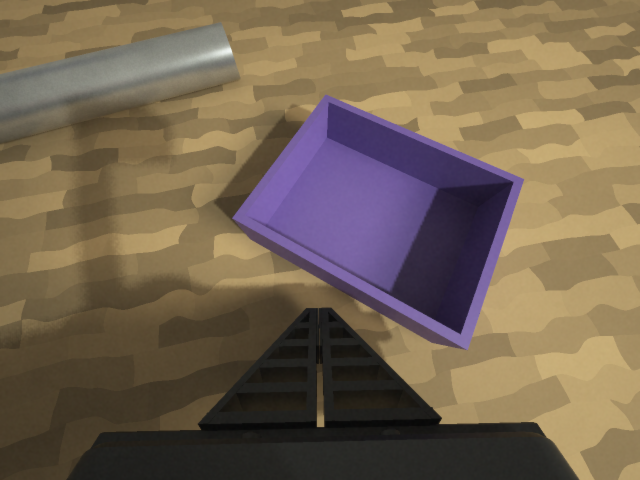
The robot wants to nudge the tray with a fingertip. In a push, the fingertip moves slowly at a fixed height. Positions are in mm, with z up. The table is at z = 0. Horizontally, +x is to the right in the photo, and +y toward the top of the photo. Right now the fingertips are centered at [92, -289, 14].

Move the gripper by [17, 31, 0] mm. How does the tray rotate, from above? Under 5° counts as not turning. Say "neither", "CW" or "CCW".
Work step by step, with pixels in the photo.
The push goes from [318, 317] to [353, 250].
In the photo, it goes mostly up.
The center of mass is at [373, 215].
The push's line passes through the center of mass.
Pushing up, through the center of mass, slides it with almost no turn.
Answer: neither
